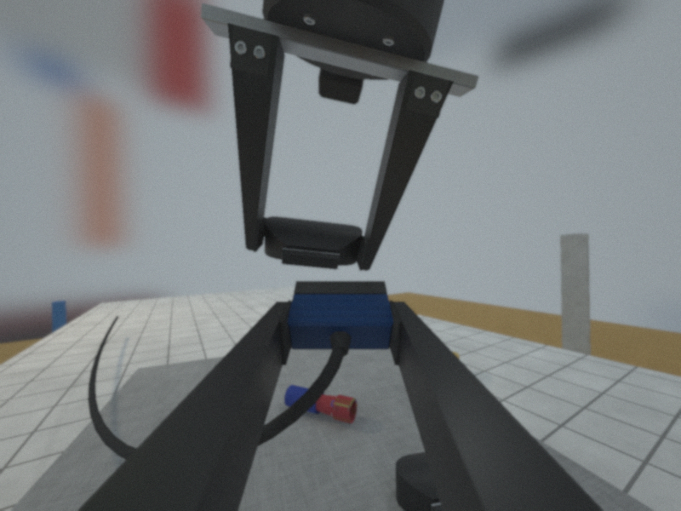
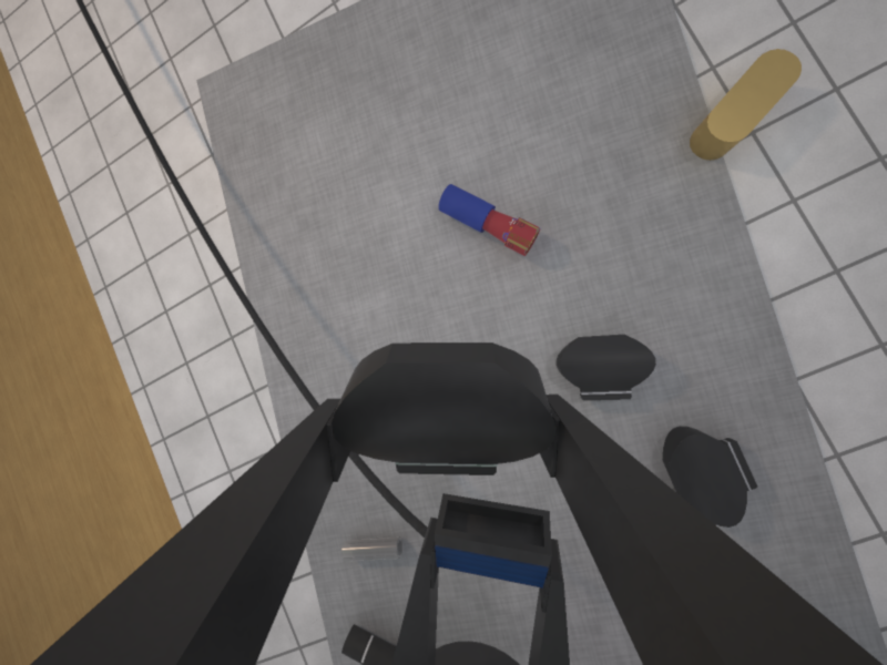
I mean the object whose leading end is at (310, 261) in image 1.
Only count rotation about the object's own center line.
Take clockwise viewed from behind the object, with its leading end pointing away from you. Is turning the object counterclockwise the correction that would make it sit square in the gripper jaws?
Yes

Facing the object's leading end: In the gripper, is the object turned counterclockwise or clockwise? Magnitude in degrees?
Counterclockwise, 4 deg

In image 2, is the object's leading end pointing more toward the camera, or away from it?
Away
